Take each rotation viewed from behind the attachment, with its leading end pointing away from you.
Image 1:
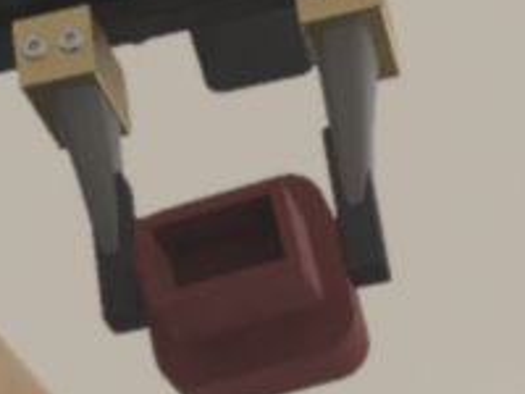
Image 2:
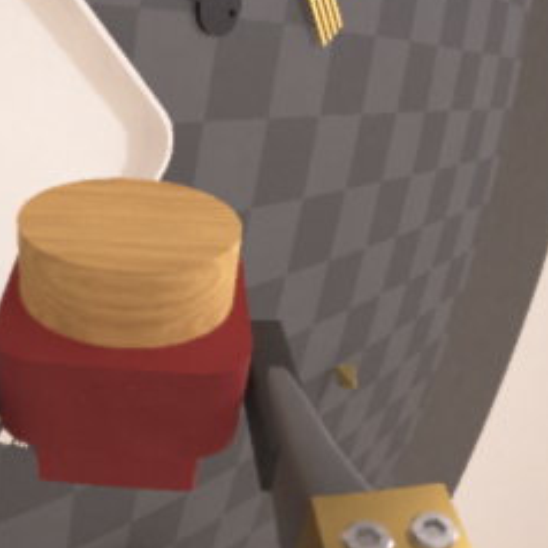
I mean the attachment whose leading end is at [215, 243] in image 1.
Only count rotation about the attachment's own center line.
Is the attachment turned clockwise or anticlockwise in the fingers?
Clockwise
